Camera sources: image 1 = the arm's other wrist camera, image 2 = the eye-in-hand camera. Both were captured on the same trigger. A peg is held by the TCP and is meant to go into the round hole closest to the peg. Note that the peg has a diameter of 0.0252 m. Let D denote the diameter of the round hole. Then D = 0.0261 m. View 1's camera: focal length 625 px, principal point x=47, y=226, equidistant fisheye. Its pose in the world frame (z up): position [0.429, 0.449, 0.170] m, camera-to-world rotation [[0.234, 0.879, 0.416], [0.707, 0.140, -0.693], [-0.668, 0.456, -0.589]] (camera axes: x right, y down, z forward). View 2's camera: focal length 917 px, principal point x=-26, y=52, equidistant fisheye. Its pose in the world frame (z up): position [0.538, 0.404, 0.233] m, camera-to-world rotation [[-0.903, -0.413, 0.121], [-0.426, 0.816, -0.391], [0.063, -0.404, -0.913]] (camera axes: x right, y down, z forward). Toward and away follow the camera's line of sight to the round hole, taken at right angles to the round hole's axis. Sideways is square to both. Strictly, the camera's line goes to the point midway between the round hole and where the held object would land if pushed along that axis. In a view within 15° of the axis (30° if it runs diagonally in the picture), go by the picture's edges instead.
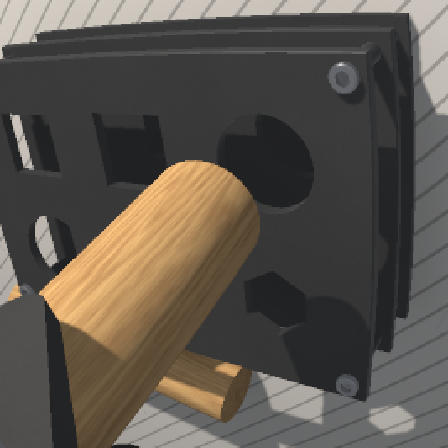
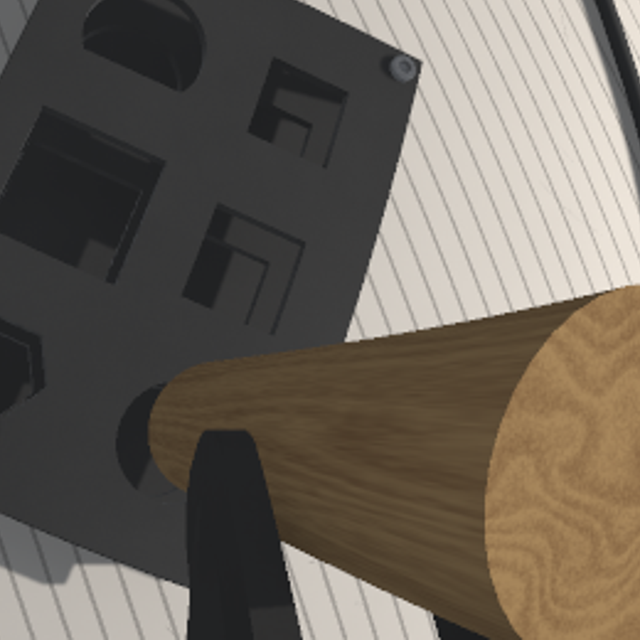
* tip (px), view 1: x=205, y=214
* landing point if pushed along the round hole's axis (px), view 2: x=178, y=431
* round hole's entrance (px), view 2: x=177, y=442
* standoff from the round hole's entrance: 25.4 mm
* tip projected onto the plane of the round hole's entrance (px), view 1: x=256, y=167
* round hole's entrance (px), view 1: x=263, y=165
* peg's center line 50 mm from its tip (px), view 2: x=307, y=444
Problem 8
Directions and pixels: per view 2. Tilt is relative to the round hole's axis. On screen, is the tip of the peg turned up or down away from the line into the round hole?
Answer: up
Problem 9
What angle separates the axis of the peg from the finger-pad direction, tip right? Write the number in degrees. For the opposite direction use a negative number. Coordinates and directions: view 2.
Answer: 0.0
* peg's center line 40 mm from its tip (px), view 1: x=105, y=331
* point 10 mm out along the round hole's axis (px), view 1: x=245, y=182
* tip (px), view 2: x=216, y=429
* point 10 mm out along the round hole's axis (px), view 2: x=191, y=442
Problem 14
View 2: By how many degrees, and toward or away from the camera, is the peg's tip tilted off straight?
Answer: 4.6 degrees, away from the camera.
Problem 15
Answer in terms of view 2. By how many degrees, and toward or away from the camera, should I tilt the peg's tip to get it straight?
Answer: 4.6 degrees, toward the camera.
